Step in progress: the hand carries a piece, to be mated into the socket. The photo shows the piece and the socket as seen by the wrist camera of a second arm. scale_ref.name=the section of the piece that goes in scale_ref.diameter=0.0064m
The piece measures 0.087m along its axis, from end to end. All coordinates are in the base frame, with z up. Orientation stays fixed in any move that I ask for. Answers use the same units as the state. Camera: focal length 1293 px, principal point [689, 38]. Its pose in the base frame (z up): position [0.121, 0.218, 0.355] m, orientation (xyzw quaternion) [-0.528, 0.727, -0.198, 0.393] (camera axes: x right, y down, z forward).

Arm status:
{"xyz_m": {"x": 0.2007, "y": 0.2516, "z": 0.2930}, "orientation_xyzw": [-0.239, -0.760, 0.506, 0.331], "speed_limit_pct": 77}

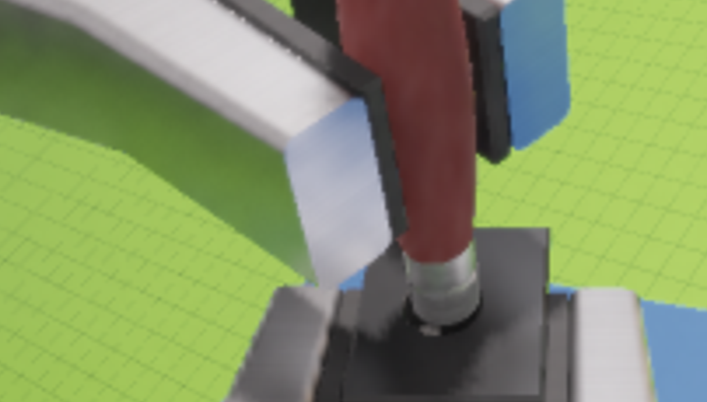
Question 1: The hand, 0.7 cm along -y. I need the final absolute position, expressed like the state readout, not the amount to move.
{"x": 0.2007, "y": 0.2446, "z": 0.2930}
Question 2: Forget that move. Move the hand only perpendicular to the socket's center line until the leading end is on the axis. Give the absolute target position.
{"x": 0.2014, "y": 0.2520, "z": 0.2932}
